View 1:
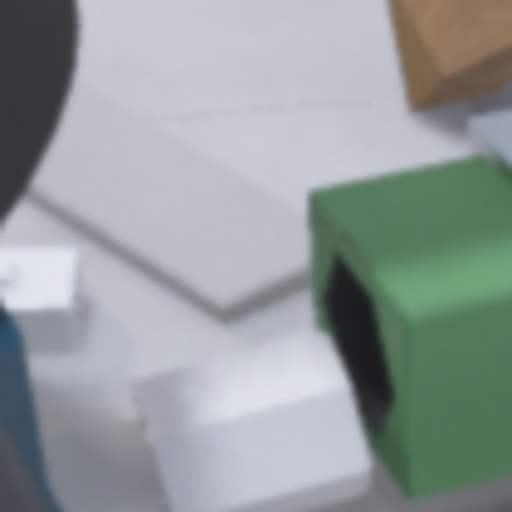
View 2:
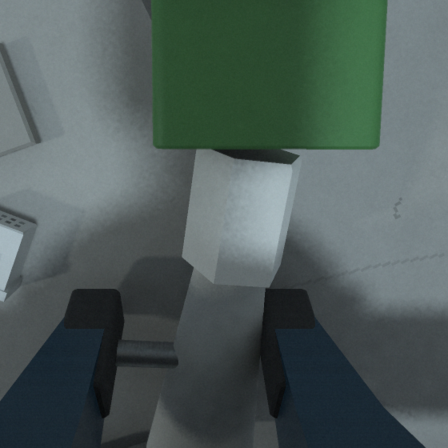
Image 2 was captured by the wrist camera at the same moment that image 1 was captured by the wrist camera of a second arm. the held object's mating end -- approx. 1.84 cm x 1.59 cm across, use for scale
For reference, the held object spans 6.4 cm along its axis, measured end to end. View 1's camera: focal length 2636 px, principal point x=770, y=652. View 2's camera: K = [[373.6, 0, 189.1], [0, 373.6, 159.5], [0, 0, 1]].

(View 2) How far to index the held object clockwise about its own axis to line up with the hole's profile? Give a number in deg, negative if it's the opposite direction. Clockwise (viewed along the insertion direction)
-7

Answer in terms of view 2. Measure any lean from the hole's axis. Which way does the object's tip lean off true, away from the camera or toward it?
Toward

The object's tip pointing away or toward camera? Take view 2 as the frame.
toward

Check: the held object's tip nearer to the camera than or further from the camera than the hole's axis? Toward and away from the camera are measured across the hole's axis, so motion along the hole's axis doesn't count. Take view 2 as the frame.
Further

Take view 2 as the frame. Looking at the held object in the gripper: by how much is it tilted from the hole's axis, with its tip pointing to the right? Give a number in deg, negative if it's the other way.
8

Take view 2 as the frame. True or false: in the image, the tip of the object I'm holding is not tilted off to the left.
True
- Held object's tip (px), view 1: x=348, y=411
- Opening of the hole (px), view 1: x=357, y=345
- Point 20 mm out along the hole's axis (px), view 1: x=172, y=388
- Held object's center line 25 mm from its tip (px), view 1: x=114, y=475
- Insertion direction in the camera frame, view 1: [0.88, -0.27, 0.40]
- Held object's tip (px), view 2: x=250, y=150
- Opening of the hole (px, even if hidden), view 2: x=252, y=142
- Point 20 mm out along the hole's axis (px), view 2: x=250, y=272
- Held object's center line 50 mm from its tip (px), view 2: x=209, y=392
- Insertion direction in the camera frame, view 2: [0.00, -0.99, -0.11]
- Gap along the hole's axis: 1.7 mm
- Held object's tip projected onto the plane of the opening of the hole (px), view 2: x=251, y=140
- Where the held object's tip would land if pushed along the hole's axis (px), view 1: x=363, y=408

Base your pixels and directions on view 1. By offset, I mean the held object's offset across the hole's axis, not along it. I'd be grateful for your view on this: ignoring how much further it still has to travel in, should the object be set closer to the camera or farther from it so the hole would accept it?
closer

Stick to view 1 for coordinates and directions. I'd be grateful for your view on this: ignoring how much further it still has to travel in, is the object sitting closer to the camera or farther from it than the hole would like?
farther

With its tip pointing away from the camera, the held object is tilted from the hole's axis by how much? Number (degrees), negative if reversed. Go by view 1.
-10

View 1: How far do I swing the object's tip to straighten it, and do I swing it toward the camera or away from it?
10°, away from the camera
